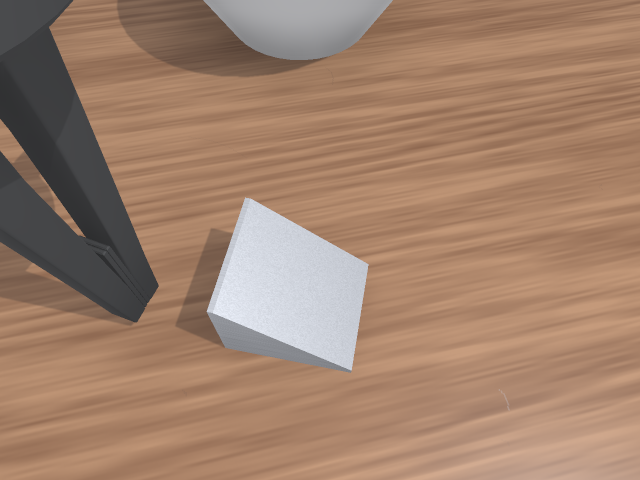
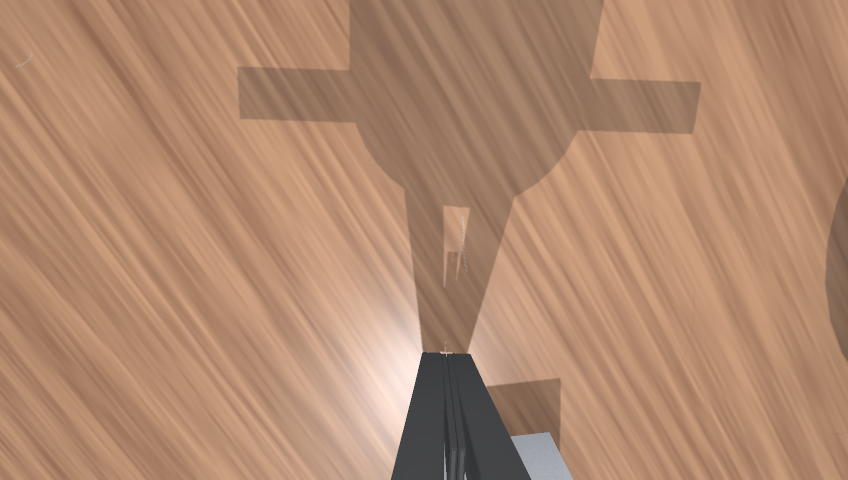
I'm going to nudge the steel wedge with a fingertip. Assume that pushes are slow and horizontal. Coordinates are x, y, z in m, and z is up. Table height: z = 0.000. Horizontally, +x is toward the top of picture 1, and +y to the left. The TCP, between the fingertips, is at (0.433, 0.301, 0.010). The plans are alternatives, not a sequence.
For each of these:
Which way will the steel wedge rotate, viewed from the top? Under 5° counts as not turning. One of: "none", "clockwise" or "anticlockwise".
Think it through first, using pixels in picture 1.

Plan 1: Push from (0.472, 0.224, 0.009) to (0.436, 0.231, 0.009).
Center of mass: (281, 289)
Path: (337, 214) to (320, 292)
Looking along the push, its line passes 0.015 m left of the center of mass.
Pushing on the left turns it clockwise.
Answer: clockwise

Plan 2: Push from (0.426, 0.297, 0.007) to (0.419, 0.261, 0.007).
Center of mass: (281, 289)
Path: (145, 316) to (240, 335)
Looking along the push, its line passes 0.019 m right of the center of mass.
Pushing on the right turns it counterclockwise.
Answer: anticlockwise

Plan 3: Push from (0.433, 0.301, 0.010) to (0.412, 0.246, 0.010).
Center of mass: (281, 289)
Path: (135, 298) to (278, 352)
Looking along the push, its line passes 0.022 m right of the center of mass.
Pushing on the right turns it counterclockwise.
Answer: anticlockwise
